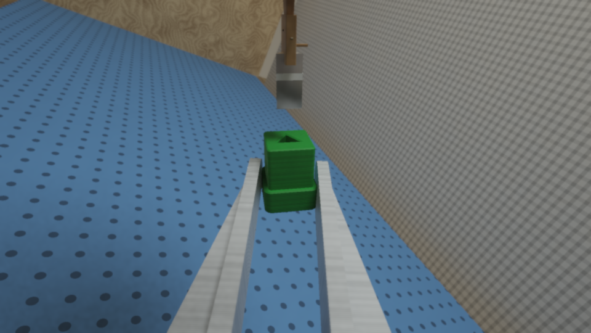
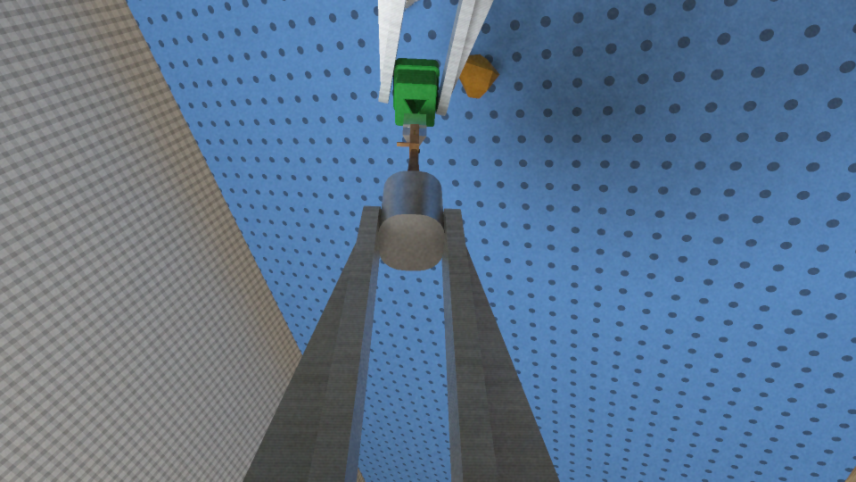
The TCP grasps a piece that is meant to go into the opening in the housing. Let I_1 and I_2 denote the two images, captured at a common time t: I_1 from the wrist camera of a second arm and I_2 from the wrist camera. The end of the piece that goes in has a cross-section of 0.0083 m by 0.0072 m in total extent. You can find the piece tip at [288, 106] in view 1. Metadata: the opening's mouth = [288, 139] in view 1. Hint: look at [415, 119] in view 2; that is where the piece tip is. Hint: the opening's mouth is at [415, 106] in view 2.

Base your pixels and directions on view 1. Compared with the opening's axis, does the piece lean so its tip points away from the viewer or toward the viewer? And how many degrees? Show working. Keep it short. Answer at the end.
If it were straight, the piece would be seen about 74° from end-on
It's seen about 74° from end-on
Its back end leans 74 - 74 = 0°
So: 0°
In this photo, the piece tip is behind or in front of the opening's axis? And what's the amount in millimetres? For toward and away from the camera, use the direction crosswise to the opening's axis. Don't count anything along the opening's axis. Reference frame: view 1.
0.0 mm
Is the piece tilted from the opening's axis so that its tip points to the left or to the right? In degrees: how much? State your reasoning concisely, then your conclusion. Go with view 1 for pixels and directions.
Tip at [288, 106]
20 mm back along its center line: [288, 42]
If it were straight, that would be at [288, 42]
The difference has a component of 0.0 px to the left
At about 3.29 px/mm, that's 0.0 / 3.29 = 0.0 mm
Its back end leans asin(0.0 / 20) = 0° that way
So: 0°
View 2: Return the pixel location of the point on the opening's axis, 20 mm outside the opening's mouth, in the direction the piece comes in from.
[414, 130]
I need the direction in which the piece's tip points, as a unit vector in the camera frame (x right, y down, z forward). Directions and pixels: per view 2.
[-0.01, -0.66, 0.75]
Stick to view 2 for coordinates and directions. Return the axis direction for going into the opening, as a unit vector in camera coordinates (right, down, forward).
[-0.01, -0.66, 0.75]
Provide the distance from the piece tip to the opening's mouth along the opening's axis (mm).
11.6 mm
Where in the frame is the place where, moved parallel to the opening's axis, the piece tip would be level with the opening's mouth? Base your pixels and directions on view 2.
[415, 106]
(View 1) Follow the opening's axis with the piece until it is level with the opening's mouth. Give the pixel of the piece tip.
[288, 139]
